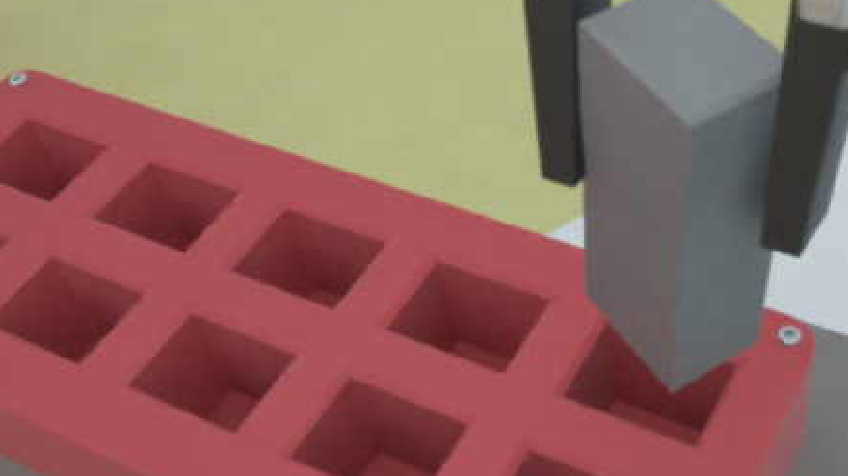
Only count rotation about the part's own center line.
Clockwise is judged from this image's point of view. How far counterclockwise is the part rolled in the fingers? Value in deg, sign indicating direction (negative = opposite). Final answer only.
-28

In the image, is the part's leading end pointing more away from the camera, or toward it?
Away

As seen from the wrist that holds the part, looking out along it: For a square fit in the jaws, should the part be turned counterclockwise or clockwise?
Counterclockwise
